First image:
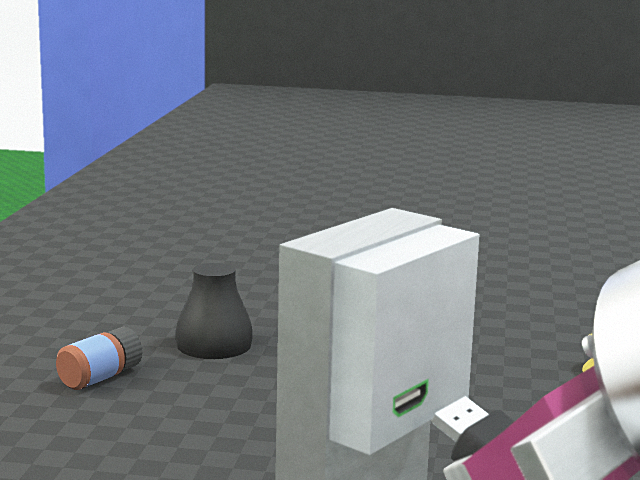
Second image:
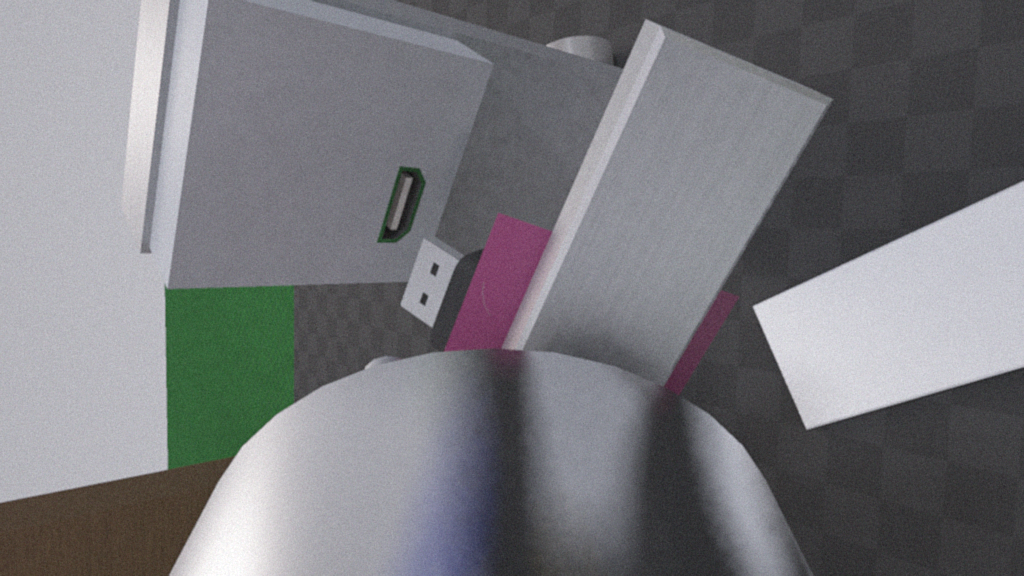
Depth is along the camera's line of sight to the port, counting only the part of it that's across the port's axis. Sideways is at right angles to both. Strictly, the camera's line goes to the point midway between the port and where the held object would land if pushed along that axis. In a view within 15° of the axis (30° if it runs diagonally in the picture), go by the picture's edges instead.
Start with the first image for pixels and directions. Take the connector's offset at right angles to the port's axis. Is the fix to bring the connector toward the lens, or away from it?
Away from the lens, 6 mm.
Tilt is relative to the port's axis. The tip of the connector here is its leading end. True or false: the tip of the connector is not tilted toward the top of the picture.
False
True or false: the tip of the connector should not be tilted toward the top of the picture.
True
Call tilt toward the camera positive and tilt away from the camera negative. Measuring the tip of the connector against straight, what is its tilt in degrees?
+10°
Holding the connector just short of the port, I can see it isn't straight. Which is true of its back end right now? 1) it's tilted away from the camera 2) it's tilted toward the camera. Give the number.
1
